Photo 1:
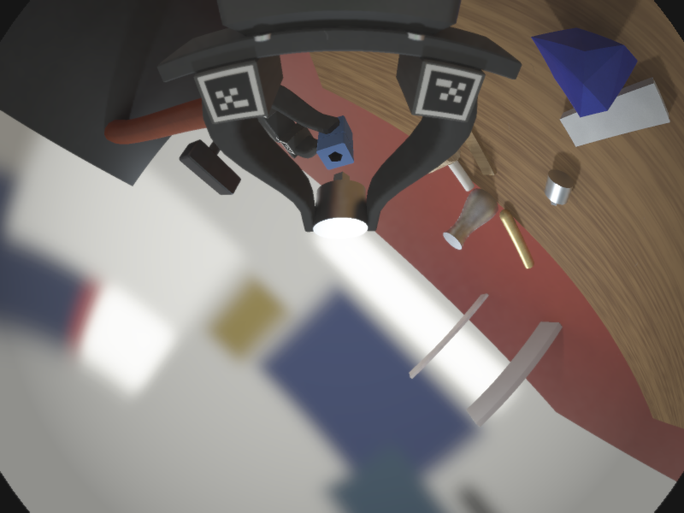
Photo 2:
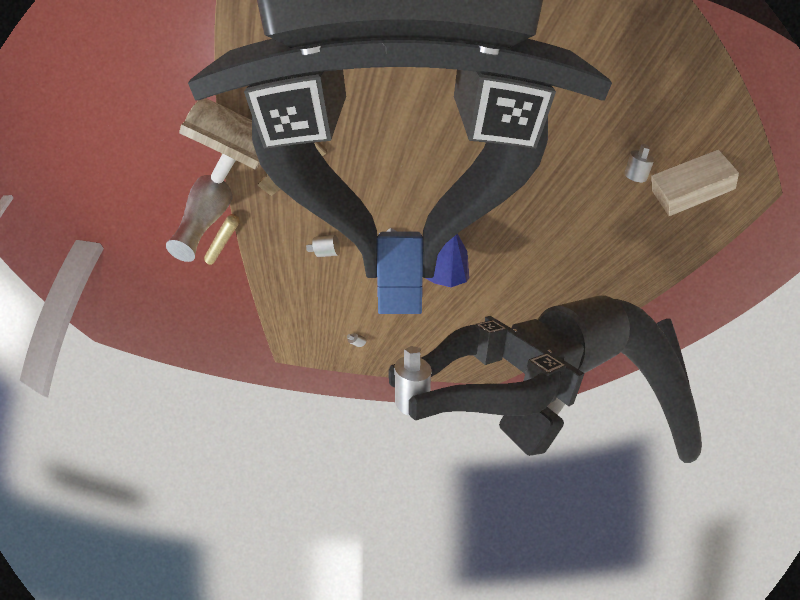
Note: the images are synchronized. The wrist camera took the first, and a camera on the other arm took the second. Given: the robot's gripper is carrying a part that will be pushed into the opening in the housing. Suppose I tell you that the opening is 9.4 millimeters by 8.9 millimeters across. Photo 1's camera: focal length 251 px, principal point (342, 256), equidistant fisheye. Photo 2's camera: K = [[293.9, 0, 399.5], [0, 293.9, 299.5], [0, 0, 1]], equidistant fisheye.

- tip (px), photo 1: (341, 176)
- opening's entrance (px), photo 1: (335, 157)
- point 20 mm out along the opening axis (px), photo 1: (335, 179)
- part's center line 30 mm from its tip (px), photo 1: (340, 222)
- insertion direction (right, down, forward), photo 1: [0.00, -0.90, 0.43]
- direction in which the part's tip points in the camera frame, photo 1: [0.02, -0.91, 0.42]
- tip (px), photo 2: (413, 349)
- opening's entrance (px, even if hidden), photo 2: (400, 306)
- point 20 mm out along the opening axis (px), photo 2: (400, 345)
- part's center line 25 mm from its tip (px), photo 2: (412, 389)
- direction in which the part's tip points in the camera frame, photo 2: [0.00, -0.95, -0.31]
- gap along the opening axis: 26 mm
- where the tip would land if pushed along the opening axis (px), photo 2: (414, 301)
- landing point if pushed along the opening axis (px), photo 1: (341, 146)
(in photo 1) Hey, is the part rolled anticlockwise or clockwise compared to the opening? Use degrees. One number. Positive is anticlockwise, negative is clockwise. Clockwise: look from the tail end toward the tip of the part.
-12
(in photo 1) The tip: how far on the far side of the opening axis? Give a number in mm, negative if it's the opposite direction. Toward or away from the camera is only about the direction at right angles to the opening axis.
-9
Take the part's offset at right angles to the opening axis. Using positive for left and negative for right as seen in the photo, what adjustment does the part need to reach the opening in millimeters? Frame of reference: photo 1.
+4 mm
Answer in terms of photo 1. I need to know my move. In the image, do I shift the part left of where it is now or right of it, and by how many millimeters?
Left of it, 4 mm
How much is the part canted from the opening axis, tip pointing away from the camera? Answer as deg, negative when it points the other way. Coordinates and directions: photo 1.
0
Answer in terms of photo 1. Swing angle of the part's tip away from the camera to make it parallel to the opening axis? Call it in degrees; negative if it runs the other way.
0
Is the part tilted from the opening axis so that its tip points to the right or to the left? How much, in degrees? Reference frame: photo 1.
right, 1°
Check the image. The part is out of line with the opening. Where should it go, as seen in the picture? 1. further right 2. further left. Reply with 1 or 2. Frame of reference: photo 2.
2
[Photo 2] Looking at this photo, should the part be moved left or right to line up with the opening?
It should be moved left.
